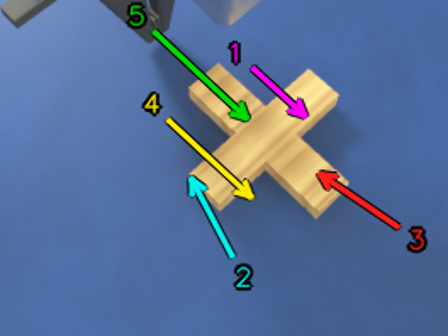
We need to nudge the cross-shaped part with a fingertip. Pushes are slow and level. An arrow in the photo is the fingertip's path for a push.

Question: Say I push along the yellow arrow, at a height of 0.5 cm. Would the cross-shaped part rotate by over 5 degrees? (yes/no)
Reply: yes
